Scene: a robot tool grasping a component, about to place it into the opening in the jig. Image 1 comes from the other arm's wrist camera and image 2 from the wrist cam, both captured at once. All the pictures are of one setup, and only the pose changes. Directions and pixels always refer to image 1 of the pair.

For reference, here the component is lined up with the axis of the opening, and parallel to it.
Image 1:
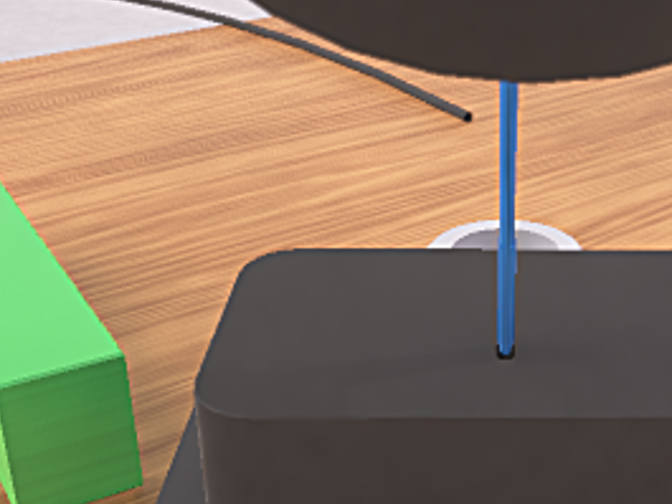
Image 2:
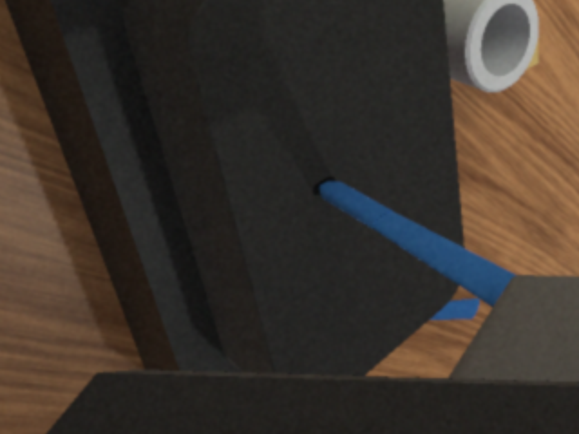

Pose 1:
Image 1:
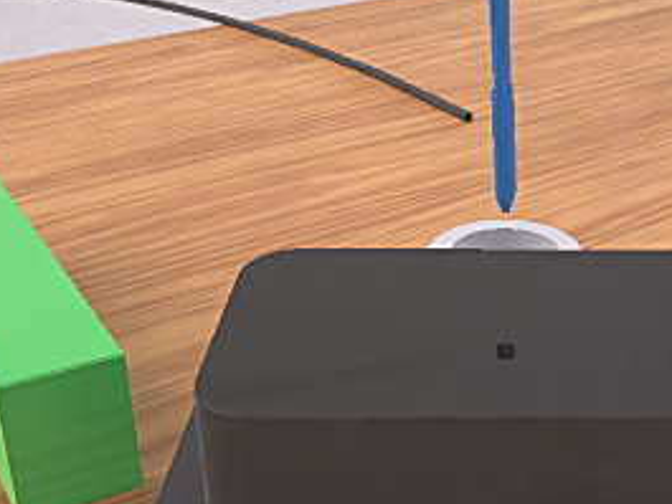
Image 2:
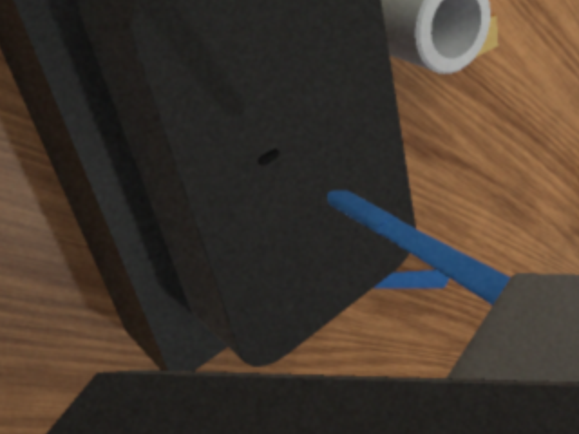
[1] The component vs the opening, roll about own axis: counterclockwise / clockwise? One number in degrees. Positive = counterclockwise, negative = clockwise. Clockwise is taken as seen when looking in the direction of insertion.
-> -15
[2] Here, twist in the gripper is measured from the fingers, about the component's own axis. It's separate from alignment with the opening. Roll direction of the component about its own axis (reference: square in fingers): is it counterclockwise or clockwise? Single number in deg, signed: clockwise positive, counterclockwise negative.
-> 13
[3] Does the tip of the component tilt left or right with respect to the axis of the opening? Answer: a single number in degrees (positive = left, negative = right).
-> -2
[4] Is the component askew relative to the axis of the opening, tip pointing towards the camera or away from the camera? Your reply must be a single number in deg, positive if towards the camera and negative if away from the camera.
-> -1

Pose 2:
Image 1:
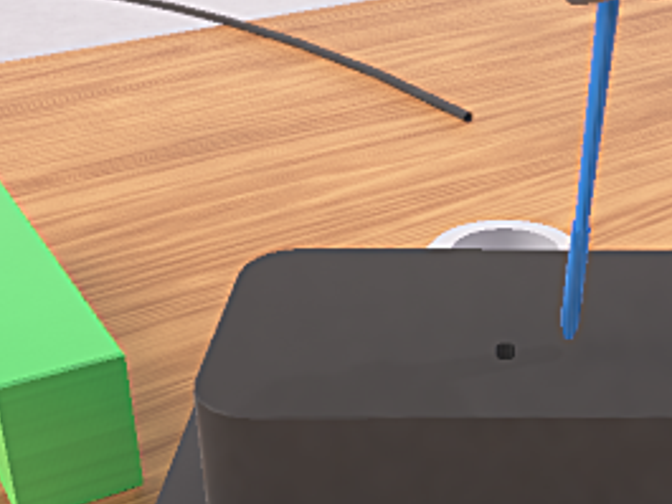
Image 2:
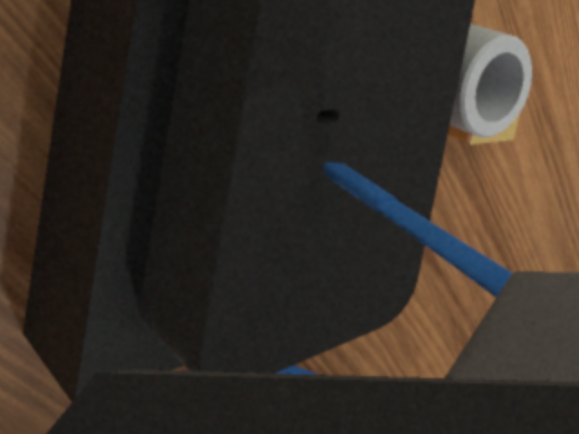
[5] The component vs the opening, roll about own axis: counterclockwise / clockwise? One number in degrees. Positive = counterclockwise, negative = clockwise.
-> -1
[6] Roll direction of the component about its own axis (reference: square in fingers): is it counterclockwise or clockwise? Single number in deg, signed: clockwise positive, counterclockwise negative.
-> 23
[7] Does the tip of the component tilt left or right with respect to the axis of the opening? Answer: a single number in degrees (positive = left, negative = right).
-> 4
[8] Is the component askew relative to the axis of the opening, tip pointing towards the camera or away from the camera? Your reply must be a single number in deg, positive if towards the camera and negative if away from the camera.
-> 0

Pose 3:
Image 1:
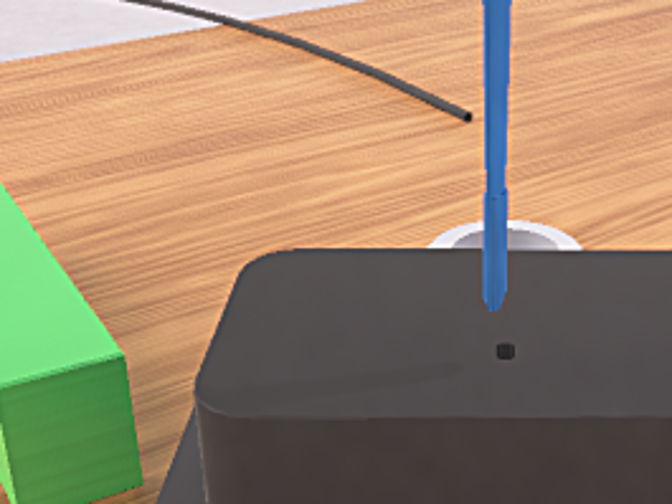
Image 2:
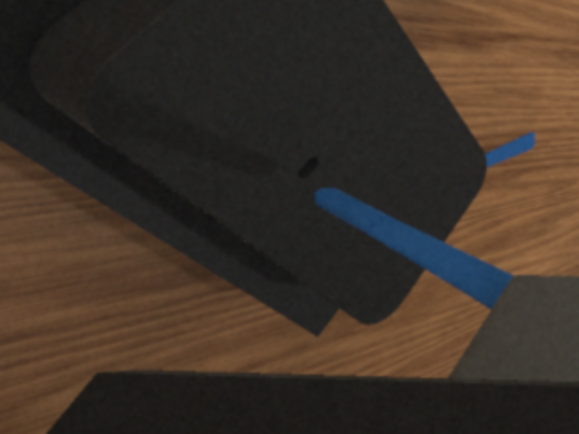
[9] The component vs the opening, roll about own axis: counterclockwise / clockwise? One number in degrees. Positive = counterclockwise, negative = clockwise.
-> -25
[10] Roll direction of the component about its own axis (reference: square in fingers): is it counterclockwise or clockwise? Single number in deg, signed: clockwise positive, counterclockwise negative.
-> -3
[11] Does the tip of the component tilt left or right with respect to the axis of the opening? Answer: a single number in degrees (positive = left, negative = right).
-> 0
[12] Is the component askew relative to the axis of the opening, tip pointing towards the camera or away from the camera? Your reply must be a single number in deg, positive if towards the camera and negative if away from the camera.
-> 1

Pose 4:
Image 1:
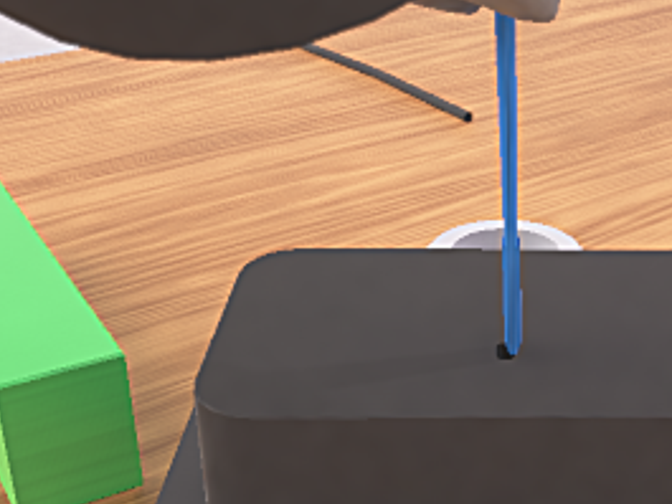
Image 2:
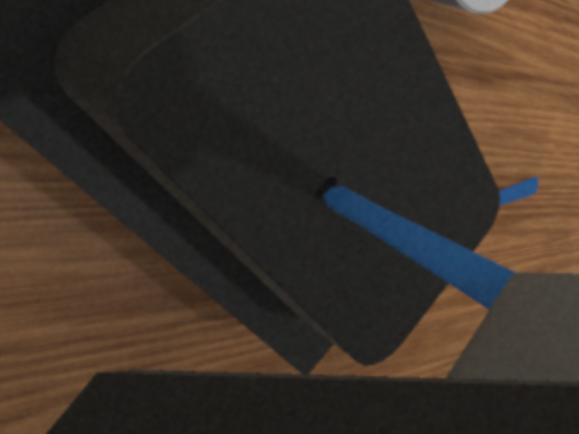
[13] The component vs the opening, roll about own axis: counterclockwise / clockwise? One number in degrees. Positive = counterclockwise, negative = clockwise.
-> -1
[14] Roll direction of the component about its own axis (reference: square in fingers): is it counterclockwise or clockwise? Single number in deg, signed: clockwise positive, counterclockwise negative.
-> -20
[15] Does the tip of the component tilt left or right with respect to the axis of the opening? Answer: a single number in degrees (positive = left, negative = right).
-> -2
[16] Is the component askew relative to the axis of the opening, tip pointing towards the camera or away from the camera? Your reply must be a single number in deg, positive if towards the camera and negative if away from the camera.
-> 0

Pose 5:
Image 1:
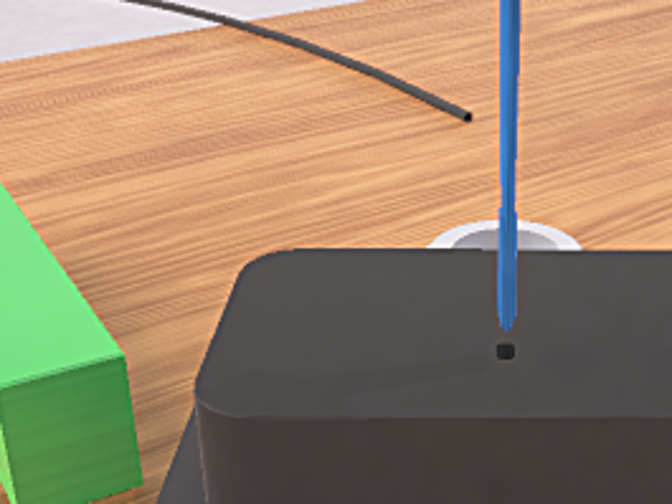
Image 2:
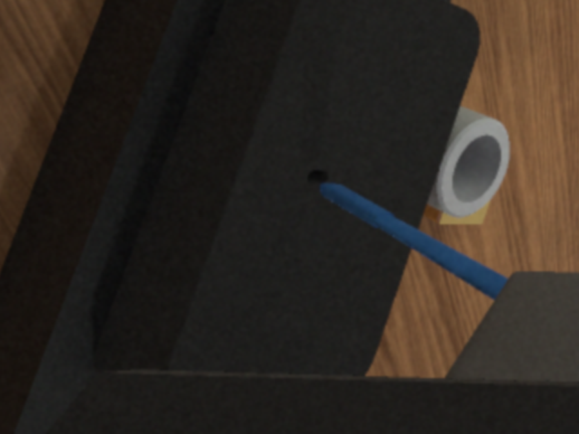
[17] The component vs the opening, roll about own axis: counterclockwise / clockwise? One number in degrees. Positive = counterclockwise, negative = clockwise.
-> 4
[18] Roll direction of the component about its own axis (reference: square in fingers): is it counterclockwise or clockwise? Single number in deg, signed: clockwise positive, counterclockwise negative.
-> 29
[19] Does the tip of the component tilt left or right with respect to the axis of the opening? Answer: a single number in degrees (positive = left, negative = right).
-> 0
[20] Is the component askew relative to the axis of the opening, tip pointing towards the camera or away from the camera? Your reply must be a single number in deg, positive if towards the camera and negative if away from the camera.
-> 0
